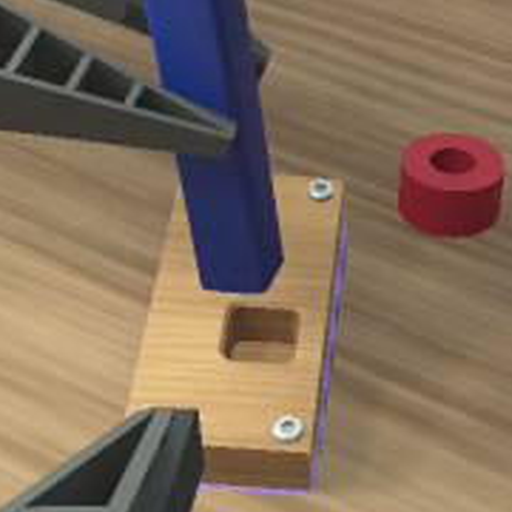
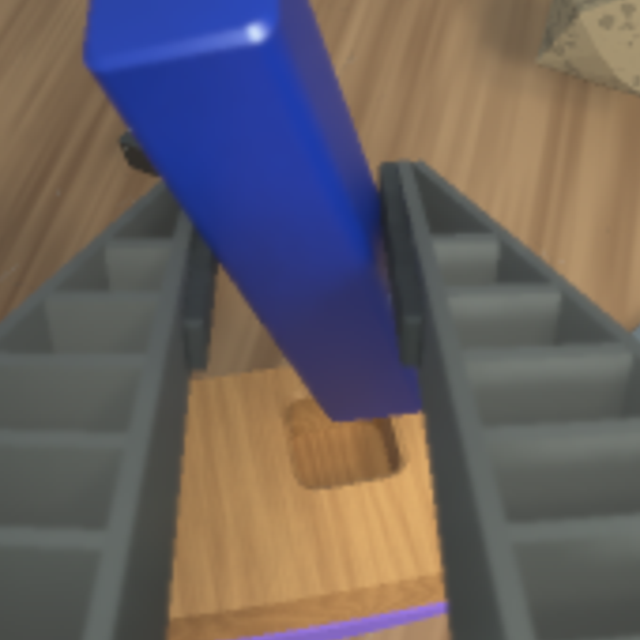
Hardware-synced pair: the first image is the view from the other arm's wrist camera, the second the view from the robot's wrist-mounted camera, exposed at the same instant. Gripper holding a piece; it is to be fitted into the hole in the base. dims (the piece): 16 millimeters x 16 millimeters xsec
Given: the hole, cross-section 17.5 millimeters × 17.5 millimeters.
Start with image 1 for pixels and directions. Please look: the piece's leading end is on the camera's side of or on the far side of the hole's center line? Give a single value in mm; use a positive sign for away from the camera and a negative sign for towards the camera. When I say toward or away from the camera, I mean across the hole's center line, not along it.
-3
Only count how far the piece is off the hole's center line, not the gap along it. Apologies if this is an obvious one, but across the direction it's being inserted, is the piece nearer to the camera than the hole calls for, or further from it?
nearer
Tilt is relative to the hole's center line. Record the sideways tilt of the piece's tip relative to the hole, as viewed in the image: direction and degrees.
Right, 5°
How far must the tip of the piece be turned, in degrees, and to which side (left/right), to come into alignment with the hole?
5 degrees, left
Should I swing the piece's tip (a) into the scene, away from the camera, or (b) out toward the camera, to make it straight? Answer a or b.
a
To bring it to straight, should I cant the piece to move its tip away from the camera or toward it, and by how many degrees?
Tip away from the camera, 16°
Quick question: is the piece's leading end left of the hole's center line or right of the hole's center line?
Left
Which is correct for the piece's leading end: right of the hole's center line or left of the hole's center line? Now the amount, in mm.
3 mm left
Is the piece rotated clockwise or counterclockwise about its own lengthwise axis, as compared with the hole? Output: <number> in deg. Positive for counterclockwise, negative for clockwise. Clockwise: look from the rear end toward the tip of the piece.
-10
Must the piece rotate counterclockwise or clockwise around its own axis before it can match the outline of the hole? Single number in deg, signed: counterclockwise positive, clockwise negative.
10
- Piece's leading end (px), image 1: x=243, y=275
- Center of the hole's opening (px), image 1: x=262, y=331
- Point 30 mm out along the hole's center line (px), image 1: x=257, y=247
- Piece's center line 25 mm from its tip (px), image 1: x=226, y=178
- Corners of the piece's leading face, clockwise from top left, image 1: x=224, y=257, x=283, y=261, x=263, y=295, x=203, y=290
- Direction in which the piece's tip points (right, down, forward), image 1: [0.05, 0.78, 0.62]
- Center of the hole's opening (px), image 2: x=343, y=433
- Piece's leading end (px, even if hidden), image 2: x=375, y=369
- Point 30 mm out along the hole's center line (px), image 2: x=348, y=336
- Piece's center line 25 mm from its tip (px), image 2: x=341, y=301
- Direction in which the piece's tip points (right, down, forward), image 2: [0.23, 0.52, 0.82]
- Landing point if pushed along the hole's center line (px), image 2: x=368, y=443
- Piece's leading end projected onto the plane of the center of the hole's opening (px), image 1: x=248, y=343
